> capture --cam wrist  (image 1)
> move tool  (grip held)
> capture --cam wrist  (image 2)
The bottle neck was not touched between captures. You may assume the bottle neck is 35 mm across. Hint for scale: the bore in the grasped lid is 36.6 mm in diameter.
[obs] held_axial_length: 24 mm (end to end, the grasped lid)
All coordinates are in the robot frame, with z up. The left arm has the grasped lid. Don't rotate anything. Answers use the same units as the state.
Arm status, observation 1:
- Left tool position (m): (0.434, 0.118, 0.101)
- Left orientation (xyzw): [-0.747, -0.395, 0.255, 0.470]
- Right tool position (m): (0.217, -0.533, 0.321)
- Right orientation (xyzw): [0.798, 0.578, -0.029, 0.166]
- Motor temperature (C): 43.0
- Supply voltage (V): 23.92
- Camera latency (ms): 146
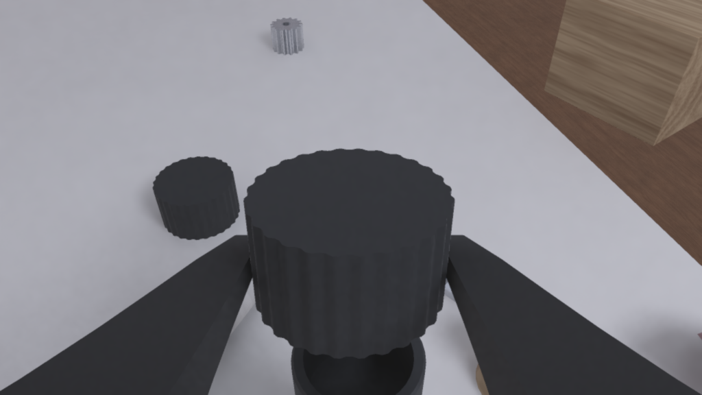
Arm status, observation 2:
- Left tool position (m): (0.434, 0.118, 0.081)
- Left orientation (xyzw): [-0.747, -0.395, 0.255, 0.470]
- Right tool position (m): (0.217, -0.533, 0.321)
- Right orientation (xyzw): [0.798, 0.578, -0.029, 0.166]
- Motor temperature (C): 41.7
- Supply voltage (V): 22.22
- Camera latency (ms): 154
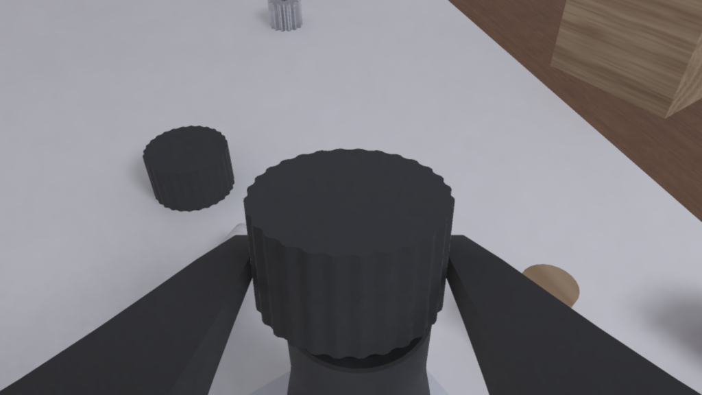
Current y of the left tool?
0.118
